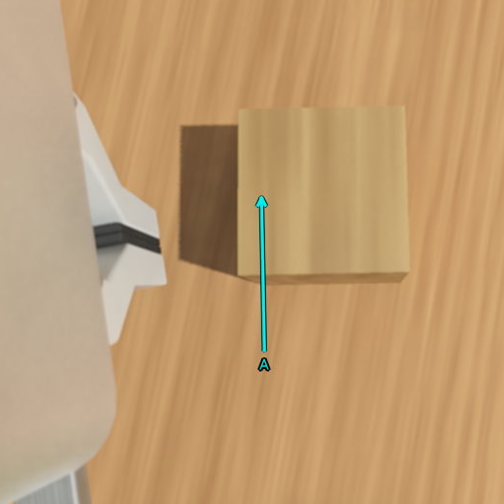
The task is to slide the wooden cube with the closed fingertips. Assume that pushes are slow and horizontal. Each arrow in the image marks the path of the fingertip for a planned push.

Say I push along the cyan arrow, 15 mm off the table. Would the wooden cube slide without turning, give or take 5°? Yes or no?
No
